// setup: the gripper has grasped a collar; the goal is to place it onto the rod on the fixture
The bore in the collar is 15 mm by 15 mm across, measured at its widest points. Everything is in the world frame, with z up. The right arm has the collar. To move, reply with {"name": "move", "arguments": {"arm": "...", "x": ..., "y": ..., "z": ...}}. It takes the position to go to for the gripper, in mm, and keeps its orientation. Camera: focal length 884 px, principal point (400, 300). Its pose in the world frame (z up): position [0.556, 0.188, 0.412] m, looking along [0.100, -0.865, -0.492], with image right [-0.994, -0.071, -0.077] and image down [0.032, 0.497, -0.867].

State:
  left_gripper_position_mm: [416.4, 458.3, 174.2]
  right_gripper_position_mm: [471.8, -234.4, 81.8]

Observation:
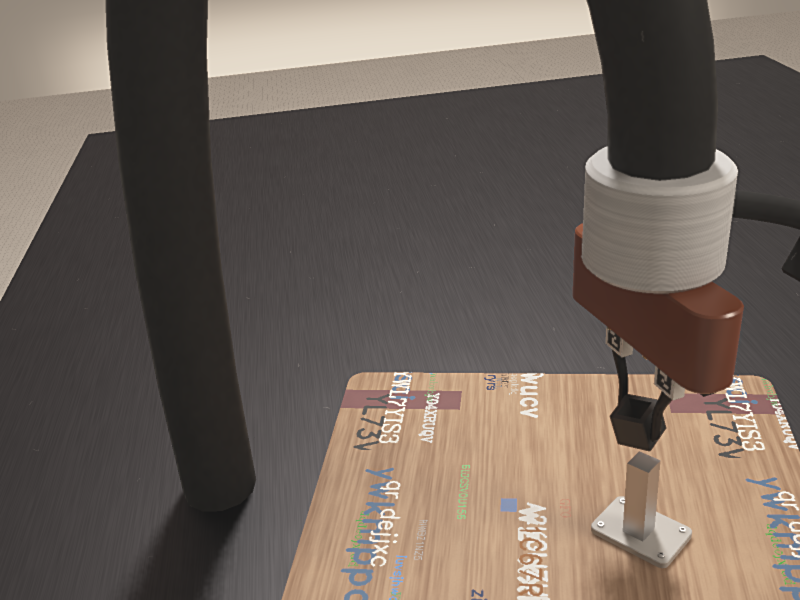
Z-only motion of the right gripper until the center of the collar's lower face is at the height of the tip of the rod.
{"name": "move", "arguments": {"arm": "right", "x": 471.8, "y": -234.4, "z": 67.1}}
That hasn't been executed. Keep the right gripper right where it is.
{"name": "move", "arguments": {"arm": "right", "x": 471.8, "y": -234.4, "z": 81.8}}
